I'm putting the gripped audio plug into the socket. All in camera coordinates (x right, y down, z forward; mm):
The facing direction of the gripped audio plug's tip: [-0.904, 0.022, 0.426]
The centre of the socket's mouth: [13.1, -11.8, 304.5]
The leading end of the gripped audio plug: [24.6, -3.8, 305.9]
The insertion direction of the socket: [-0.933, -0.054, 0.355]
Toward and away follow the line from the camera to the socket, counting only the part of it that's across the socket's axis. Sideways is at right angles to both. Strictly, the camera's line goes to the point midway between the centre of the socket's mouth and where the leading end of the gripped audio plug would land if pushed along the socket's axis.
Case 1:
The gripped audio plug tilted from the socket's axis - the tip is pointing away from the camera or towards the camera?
away
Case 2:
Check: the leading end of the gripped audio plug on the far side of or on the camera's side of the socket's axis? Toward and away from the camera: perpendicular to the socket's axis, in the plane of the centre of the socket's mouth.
far side
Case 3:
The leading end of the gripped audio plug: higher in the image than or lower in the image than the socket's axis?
lower
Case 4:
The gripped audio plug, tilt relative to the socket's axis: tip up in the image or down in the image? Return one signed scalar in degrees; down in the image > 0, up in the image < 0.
4.4
